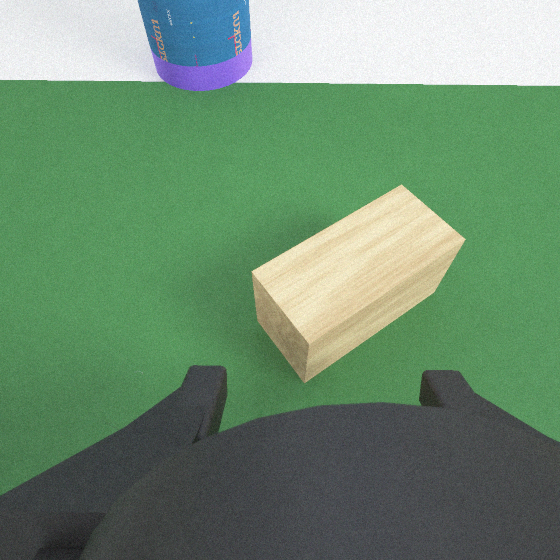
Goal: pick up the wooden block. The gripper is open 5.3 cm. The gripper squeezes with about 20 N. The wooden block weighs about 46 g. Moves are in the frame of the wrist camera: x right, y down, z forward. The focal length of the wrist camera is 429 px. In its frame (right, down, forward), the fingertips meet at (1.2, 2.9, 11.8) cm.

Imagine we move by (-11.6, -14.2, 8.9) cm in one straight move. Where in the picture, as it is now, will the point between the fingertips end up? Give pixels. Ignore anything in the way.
(63, 45)

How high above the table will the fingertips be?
3.9 cm

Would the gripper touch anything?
Yes.

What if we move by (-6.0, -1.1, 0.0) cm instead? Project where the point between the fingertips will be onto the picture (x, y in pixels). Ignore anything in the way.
(103, 342)

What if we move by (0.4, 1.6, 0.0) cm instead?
(338, 443)

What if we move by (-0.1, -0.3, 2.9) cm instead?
(312, 355)

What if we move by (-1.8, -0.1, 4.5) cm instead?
(264, 351)
